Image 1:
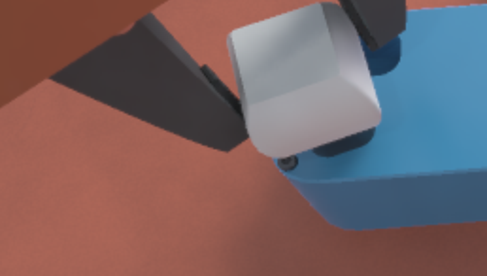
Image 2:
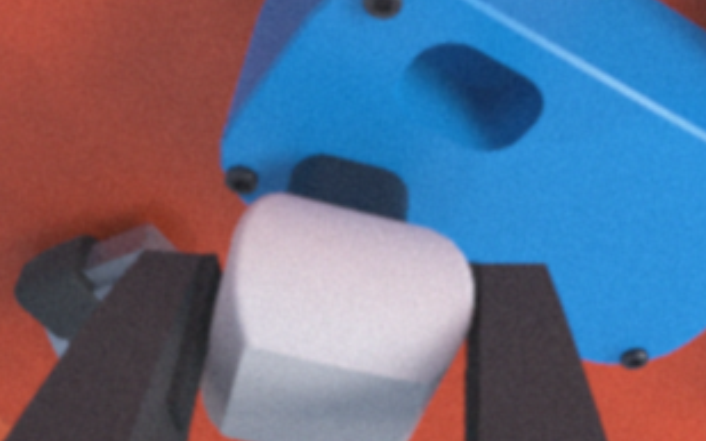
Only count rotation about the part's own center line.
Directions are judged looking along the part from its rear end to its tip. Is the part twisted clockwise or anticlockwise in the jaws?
clockwise
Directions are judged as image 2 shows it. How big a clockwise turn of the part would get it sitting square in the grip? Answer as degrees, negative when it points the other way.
-19
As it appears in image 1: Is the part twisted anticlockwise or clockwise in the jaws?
clockwise
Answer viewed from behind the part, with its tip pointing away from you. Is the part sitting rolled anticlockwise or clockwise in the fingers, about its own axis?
clockwise
